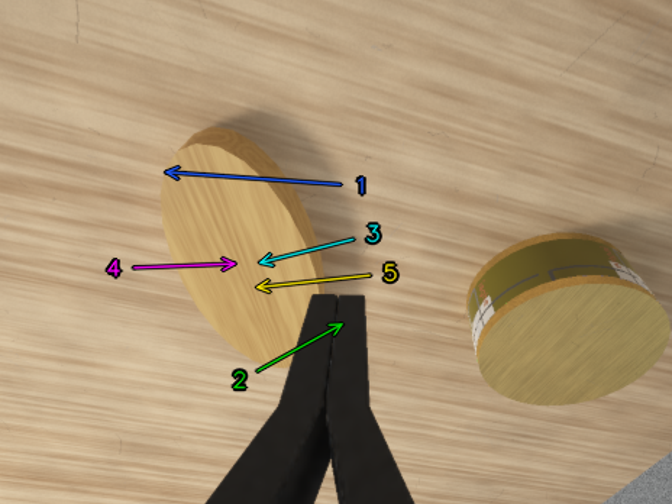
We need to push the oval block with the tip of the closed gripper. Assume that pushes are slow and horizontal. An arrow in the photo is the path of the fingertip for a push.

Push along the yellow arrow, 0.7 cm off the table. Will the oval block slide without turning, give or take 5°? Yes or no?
No
